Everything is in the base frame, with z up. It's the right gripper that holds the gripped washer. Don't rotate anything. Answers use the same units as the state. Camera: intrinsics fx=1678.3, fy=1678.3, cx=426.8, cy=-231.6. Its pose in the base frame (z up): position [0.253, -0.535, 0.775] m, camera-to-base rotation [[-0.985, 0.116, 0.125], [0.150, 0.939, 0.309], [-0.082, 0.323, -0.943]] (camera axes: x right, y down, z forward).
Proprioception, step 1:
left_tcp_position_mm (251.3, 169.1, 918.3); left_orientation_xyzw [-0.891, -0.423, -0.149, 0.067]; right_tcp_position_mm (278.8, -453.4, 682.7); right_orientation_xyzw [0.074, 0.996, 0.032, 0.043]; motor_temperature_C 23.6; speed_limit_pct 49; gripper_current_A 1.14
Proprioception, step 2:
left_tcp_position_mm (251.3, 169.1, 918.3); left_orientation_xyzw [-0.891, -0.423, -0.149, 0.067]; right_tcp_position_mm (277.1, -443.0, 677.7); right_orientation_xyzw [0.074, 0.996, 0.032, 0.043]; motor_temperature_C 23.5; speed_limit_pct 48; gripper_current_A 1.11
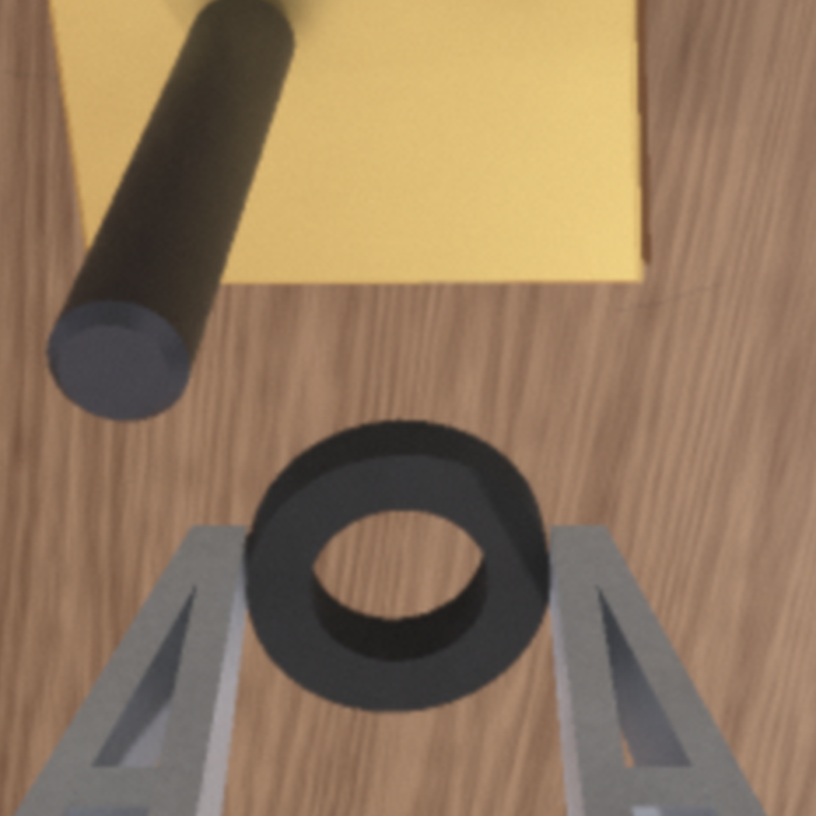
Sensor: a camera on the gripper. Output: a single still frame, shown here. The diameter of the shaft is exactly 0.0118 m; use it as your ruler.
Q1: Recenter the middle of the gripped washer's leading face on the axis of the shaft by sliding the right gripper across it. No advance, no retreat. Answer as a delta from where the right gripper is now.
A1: (22.6, -9.1, 0.0)
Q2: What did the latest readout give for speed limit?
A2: 48%
